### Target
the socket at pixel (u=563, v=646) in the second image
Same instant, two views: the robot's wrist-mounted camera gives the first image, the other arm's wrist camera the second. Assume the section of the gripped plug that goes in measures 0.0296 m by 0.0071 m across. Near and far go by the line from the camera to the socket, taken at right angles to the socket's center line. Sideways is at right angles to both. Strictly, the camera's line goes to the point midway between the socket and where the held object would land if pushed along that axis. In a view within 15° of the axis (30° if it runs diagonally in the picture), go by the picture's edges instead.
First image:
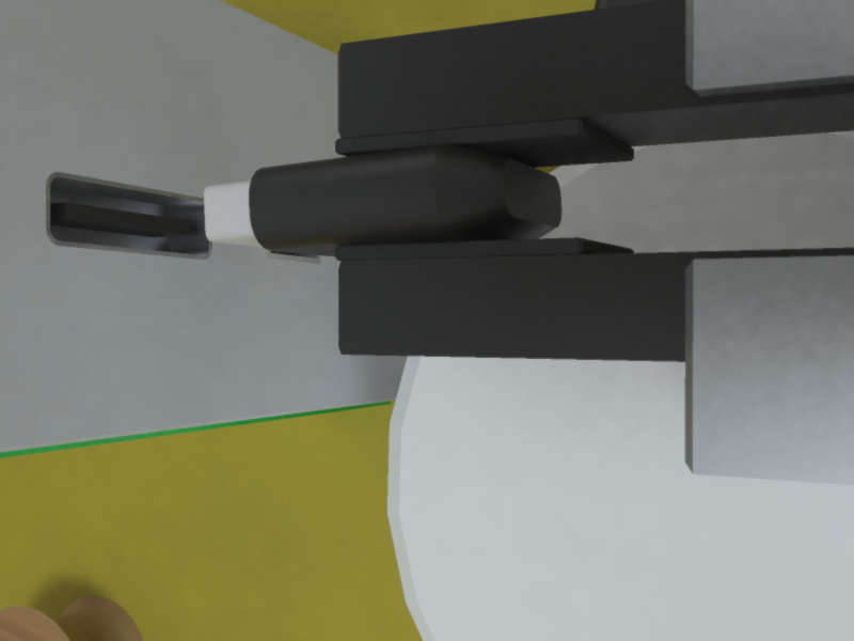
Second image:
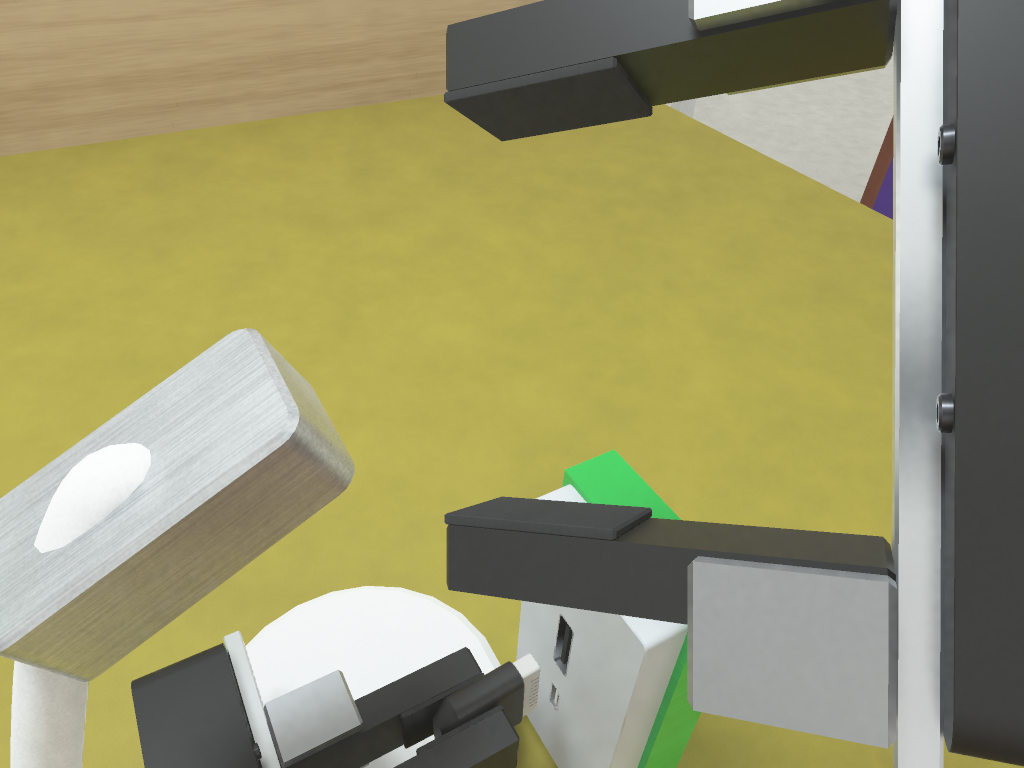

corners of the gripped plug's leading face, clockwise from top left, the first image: x=202, y=185, x=323, y=206, x=325, y=253, x=204, y=241
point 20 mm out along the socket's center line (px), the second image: x=514, y=671
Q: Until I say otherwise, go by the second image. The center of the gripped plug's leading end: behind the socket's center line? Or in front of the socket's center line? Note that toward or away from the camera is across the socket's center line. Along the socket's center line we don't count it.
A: behind
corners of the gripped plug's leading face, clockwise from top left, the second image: x=529, y=651, x=541, y=667, x=537, y=709, x=526, y=693
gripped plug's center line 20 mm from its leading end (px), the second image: x=486, y=709
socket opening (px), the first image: x=137, y=219
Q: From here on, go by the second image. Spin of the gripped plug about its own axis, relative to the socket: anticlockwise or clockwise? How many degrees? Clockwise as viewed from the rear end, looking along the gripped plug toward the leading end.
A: 1 degree anticlockwise
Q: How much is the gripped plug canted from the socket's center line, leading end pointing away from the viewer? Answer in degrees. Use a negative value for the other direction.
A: 0
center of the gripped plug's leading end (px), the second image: x=533, y=681
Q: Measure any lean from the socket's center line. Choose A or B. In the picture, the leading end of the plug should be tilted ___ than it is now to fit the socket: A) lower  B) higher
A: A
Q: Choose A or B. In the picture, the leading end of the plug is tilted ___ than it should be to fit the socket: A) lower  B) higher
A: B
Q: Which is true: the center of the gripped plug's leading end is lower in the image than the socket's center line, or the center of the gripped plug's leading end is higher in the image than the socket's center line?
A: lower
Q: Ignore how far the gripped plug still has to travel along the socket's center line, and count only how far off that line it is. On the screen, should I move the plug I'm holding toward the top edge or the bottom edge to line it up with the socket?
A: top
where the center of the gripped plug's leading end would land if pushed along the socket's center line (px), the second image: x=560, y=666
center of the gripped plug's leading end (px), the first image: x=269, y=222
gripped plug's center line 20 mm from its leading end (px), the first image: x=397, y=209
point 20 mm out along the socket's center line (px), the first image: x=263, y=211
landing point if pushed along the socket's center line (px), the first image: x=202, y=226
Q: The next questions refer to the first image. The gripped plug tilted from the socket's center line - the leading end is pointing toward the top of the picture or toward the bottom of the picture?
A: down
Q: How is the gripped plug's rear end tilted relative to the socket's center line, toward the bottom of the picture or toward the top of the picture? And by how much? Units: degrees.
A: 2 degrees up
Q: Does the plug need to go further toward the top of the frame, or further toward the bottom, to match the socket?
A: Further toward the top
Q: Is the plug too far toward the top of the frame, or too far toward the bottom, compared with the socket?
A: Too far toward the bottom
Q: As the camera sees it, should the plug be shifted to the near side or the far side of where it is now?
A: the near side
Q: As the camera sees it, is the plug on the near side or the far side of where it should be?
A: the far side
